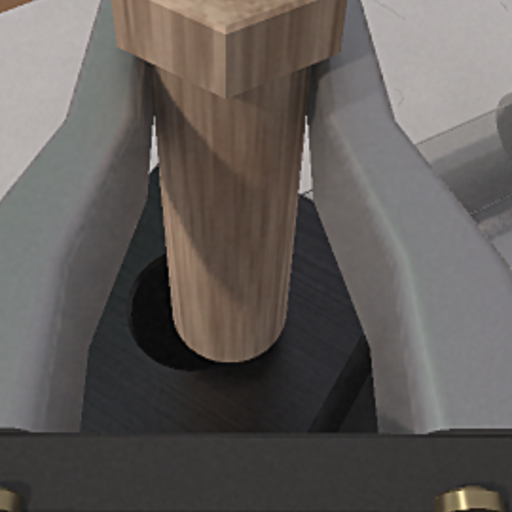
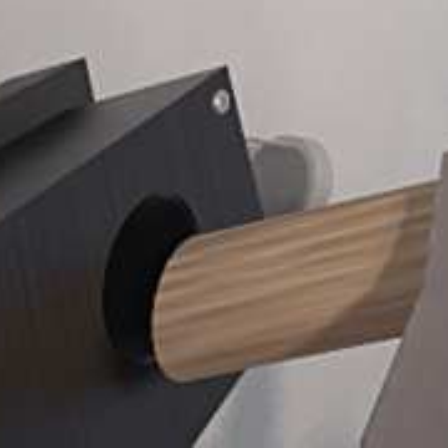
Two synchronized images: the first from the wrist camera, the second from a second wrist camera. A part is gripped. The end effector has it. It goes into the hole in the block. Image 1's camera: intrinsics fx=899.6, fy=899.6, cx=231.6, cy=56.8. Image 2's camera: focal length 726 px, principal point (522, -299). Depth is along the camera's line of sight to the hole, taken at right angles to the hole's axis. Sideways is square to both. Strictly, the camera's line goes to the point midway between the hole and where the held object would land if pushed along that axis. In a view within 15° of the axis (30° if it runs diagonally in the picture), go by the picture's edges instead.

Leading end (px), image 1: (229, 307)
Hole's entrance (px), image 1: (193, 305)
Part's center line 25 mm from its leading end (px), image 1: (230, 225)
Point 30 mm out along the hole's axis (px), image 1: (187, 208)
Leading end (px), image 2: (193, 305)
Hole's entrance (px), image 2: (156, 272)
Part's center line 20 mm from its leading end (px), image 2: (300, 281)
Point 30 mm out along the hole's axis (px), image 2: (316, 234)
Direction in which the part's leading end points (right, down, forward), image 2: [-0.94, 0.31, 0.15]
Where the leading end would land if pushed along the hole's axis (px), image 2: (169, 310)
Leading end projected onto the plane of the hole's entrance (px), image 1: (229, 320)
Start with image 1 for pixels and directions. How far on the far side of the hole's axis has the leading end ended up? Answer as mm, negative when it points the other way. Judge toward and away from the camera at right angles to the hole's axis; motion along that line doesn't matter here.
-3.0
